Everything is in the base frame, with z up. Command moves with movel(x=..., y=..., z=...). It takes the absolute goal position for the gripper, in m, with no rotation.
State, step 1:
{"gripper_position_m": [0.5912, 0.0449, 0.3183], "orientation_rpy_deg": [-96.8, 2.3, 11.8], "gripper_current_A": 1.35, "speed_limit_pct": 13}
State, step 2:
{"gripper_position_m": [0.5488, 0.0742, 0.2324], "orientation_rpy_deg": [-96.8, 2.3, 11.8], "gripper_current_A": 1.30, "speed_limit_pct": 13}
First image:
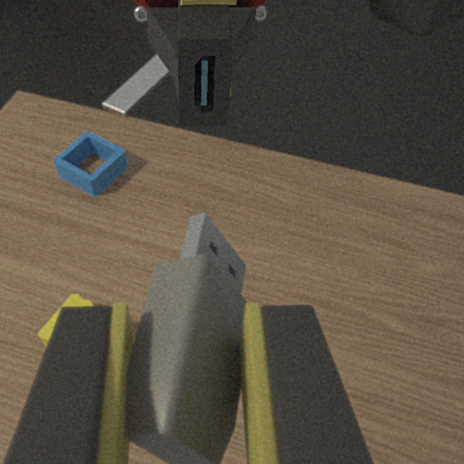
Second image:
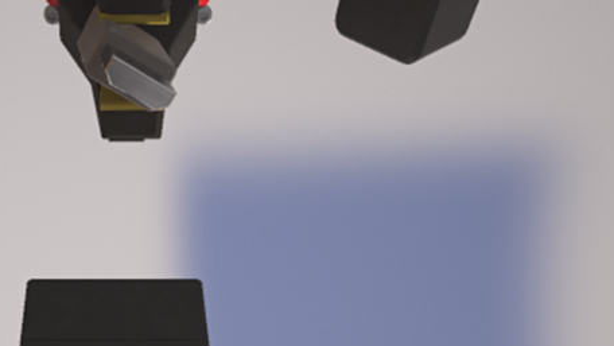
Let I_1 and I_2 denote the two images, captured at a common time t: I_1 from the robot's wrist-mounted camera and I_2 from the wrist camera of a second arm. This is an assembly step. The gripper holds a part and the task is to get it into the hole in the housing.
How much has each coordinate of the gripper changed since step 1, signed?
[-0.0424, 0.0293, -0.0859]
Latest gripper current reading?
1.30 A
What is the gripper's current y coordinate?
0.0742 m
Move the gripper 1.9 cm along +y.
movel(x=0.5488, y=0.0932, z=0.2324)
